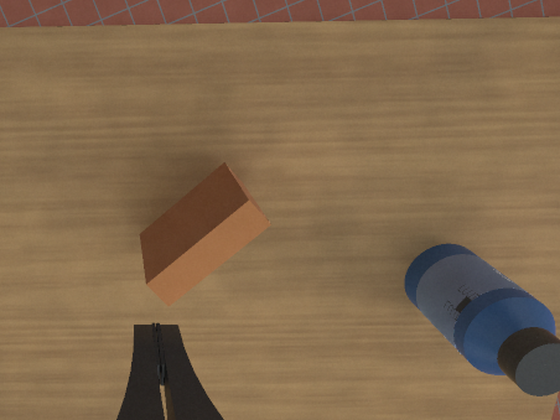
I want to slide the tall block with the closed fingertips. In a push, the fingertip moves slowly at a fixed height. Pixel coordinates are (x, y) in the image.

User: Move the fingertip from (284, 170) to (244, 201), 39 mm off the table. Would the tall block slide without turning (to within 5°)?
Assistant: Yes.

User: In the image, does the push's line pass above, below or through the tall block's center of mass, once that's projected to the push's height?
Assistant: Through it

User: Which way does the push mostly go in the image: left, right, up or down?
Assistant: left
